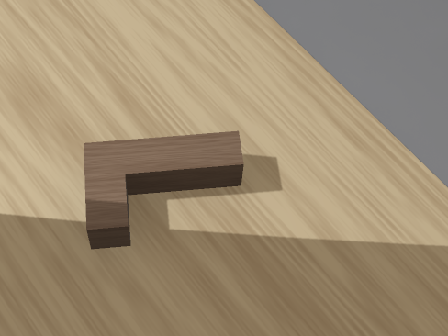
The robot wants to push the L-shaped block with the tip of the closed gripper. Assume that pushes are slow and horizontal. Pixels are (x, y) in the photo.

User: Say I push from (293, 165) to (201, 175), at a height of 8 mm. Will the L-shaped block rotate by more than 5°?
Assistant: No
